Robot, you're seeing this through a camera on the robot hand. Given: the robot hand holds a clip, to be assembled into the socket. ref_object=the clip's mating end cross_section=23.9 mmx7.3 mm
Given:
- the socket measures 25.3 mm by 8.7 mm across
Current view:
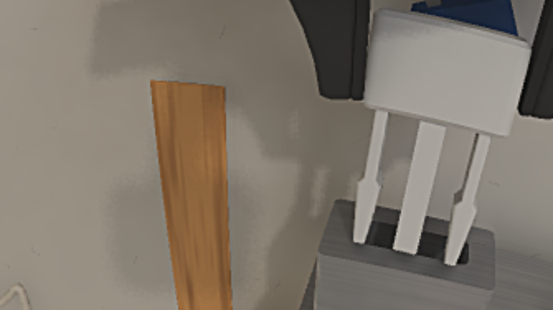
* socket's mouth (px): [411, 240]
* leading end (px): [405, 245]
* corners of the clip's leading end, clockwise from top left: [358, 226], [456, 250], [455, 266], [352, 241]
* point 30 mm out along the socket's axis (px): [437, 118]
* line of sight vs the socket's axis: 52 degrees
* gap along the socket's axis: 0.12 cm
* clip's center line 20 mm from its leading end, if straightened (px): [422, 165]
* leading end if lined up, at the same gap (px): [412, 236]
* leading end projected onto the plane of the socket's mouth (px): [404, 249]
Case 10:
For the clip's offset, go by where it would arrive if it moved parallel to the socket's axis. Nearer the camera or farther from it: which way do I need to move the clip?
Farther from it.
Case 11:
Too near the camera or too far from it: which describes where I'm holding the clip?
Too near the camera.
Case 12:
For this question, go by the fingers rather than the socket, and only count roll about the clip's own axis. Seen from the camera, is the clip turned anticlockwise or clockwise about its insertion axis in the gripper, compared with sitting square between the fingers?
Clockwise
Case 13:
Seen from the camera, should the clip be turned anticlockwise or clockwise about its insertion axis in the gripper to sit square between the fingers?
Anticlockwise
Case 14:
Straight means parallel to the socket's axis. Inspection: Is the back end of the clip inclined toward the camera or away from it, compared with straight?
The back end is inclined 12° away from the camera.
